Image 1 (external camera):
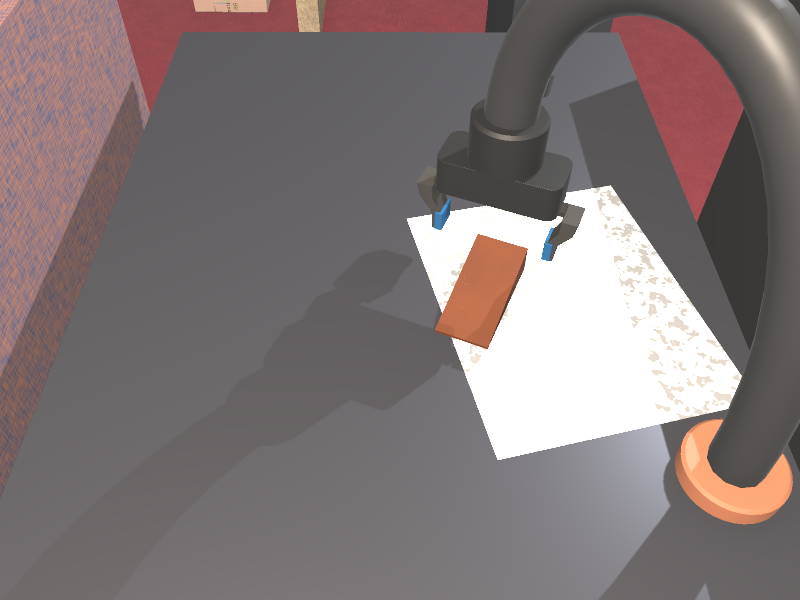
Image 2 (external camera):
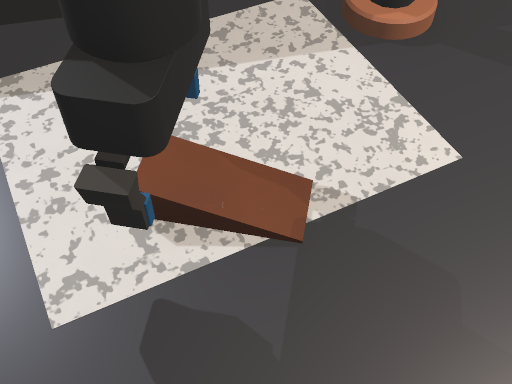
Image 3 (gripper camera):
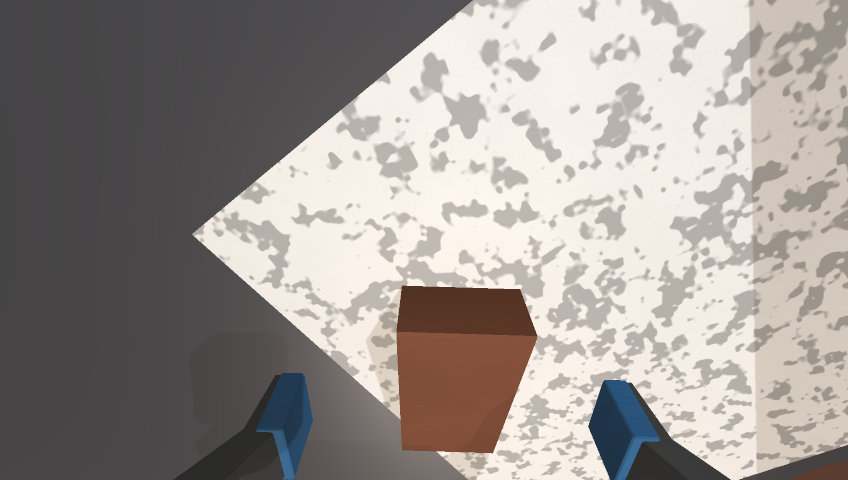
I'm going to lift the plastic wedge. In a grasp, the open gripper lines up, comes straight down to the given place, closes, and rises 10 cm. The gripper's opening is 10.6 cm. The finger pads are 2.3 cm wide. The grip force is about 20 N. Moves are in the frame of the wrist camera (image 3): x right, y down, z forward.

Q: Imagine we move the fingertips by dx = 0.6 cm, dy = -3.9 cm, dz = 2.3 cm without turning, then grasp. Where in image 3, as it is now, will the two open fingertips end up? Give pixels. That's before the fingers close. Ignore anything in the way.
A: (340, 286) and (584, 291)

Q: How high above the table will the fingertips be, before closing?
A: 1.1 cm

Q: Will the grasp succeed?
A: Yes.
